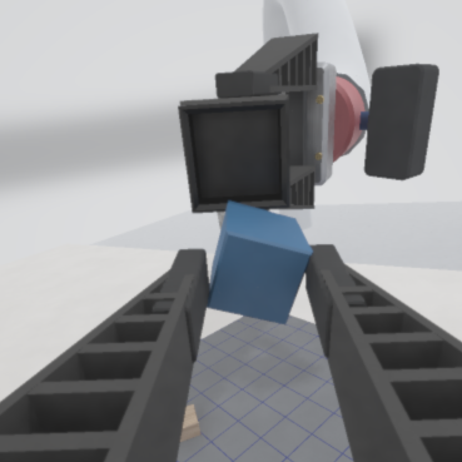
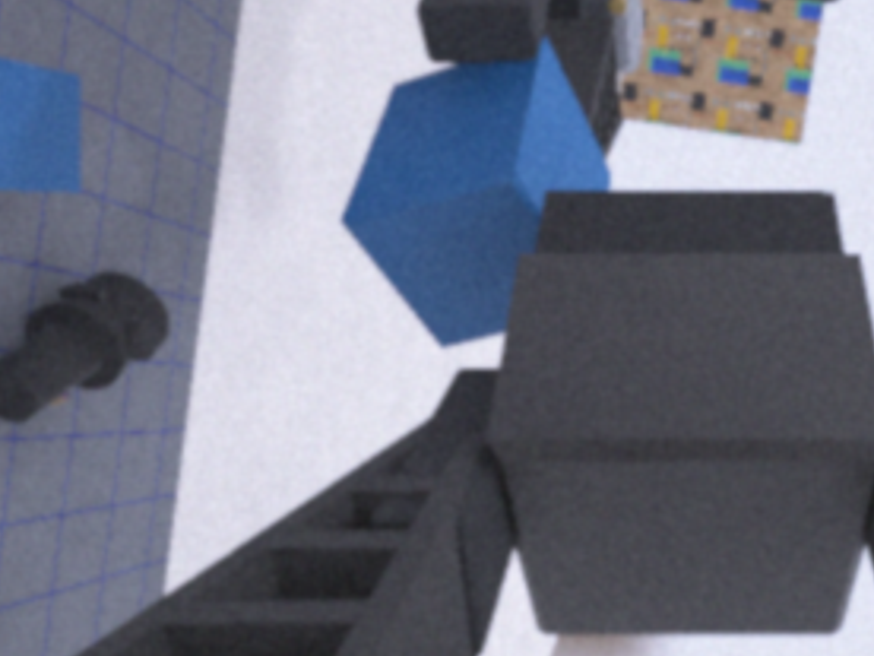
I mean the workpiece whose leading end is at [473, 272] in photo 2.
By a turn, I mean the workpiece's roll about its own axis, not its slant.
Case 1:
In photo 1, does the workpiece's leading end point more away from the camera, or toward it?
Away
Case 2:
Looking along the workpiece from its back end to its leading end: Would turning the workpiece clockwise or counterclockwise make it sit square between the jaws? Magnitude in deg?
18° counterclockwise
